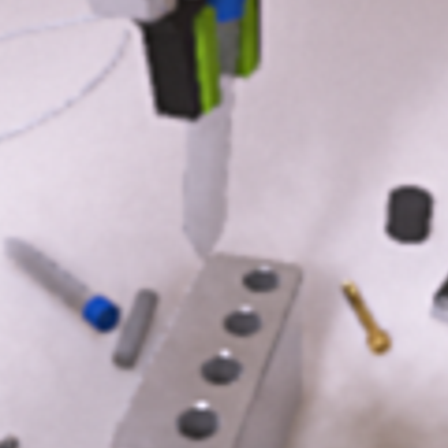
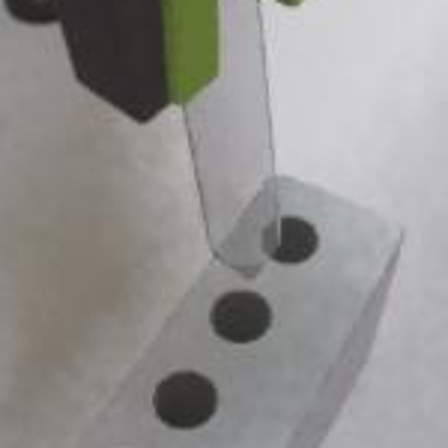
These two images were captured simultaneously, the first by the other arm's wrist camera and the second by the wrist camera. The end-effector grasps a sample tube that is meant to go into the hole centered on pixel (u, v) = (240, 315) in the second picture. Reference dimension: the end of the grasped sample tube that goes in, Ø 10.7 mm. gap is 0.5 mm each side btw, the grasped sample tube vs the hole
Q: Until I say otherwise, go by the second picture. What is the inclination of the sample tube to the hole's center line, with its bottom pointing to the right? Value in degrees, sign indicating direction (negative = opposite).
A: 5

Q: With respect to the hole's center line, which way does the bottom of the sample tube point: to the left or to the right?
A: right

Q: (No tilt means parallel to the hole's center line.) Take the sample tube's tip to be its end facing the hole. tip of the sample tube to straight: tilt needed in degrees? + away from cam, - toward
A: +3°

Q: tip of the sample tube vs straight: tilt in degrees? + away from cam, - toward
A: -3°

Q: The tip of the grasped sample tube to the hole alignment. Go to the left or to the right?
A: left

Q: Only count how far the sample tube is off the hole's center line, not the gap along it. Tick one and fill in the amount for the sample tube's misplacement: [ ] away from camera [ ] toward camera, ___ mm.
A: Toward camera, 10 mm

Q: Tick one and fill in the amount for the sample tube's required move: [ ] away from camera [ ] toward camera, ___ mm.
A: Away from camera, 10 mm
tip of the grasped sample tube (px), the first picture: [202, 255]
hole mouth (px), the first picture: [221, 369]
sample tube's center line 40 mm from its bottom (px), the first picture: [208, 124]
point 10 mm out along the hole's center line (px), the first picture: [219, 343]
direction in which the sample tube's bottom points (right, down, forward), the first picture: [-0.10, 0.69, 0.72]
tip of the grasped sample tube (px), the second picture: [249, 273]
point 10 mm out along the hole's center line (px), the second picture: [240, 290]
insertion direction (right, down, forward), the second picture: [0.03, 0.74, 0.67]
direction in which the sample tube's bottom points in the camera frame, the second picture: [0.11, 0.78, 0.62]
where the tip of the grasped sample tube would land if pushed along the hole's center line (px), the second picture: [248, 361]
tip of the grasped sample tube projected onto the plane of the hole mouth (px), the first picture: [209, 346]
